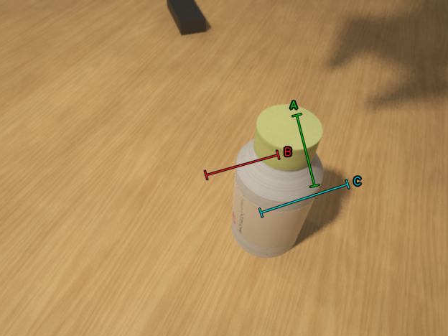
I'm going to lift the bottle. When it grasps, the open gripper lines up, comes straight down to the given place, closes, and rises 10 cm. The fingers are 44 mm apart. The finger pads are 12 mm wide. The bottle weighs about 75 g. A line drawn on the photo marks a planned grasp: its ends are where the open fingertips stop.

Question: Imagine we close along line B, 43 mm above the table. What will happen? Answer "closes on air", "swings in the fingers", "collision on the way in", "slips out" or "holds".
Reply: collision on the way in
